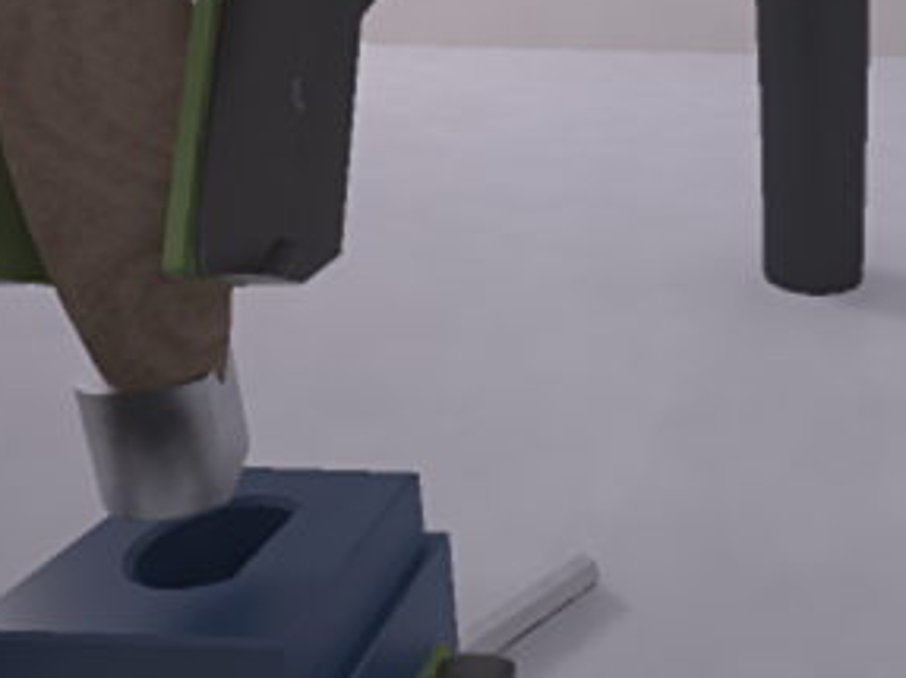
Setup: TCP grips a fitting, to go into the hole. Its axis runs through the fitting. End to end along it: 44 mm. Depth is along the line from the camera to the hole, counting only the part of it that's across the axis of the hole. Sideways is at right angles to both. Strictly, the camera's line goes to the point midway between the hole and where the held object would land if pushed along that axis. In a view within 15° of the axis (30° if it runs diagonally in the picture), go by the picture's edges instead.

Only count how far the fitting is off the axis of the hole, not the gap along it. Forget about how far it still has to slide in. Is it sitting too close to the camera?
Yes

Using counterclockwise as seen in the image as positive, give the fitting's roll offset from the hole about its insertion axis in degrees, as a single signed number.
23

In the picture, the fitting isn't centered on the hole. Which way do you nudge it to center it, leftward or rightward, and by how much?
Rightward, 0.9 mm

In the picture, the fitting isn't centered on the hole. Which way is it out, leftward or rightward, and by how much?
Leftward, 0.9 mm

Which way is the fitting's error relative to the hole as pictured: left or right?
Left

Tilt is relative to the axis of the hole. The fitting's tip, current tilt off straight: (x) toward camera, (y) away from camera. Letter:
x

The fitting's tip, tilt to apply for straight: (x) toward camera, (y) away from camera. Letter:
y
